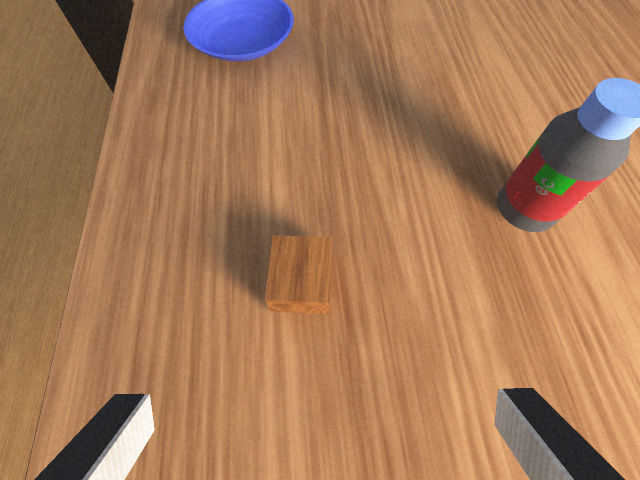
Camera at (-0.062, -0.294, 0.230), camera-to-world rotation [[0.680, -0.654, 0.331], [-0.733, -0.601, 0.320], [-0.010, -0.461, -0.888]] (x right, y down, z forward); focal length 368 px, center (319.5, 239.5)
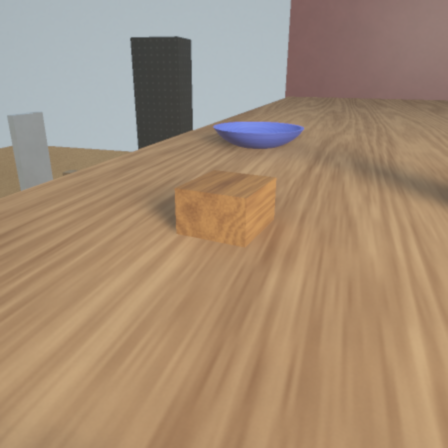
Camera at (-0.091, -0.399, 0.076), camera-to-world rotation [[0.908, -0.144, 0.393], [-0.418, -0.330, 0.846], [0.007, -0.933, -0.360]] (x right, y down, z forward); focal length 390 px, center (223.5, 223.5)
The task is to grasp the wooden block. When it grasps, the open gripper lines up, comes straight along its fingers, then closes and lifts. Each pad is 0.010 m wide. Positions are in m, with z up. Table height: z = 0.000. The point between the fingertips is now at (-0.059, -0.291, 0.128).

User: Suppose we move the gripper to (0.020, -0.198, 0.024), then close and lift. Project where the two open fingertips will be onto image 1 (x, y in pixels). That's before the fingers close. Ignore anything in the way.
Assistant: (236, 215) and (367, 213)

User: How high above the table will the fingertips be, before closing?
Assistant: 0.024 m

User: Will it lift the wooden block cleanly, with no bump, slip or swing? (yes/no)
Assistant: no

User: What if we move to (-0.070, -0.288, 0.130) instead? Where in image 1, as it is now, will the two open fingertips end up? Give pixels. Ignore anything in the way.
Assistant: (108, 440) and (466, 435)

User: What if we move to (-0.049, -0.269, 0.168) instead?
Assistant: (37, 271) and (508, 264)

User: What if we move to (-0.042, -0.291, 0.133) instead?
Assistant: (198, 358) and (537, 353)

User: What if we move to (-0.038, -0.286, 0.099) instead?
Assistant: (231, 356) and (481, 352)

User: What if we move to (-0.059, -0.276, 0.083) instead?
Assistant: (181, 389) and (411, 385)

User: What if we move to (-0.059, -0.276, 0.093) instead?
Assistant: (170, 386) and (417, 382)

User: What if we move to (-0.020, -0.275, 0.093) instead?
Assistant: (251, 303) and (474, 300)

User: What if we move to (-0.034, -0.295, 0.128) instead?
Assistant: (237, 349) and (557, 344)
